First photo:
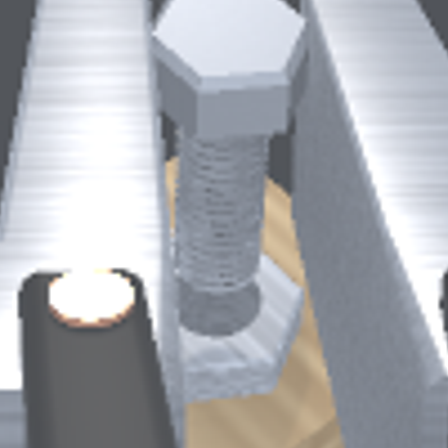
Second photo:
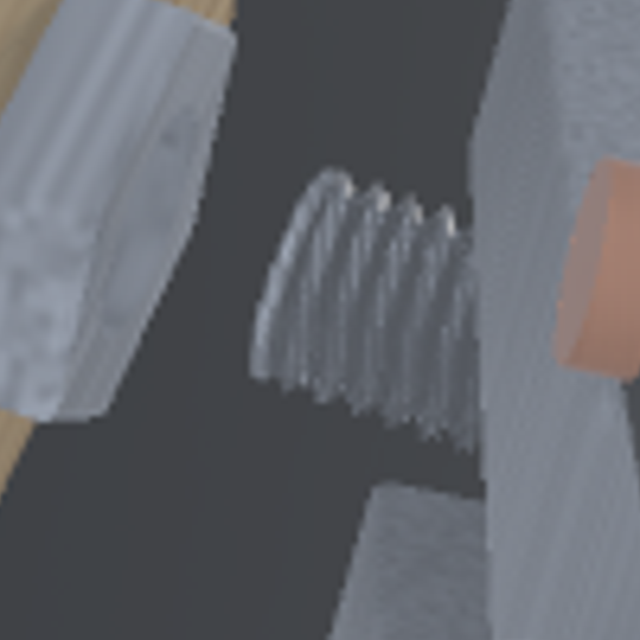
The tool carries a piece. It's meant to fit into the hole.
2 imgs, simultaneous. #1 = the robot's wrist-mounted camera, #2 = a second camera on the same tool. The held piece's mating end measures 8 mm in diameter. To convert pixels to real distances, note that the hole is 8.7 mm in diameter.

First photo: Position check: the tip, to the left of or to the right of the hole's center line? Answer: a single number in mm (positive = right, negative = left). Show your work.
Tip at (216, 260), hole at (214, 298)
Gap along the axis ≈ 5.3 mm
Pushed straight in, it lands at (214, 299)
Its miss has a component of 0.1 px right
Scale that way ≈ 10.99 px/mm
Offset = 0.1 / 10.99 = 0.0 mm
Answer: 0.0
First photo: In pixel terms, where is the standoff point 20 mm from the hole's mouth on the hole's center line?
(222, 140)
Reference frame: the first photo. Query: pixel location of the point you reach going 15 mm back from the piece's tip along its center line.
(223, 138)
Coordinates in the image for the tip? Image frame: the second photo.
(288, 271)
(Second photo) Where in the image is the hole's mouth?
(149, 221)
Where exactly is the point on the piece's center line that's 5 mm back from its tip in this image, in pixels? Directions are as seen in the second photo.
(422, 317)
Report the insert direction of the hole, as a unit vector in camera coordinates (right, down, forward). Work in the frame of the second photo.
[-0.94, -0.31, 0.11]
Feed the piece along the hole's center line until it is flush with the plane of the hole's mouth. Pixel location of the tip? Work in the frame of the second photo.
(148, 222)
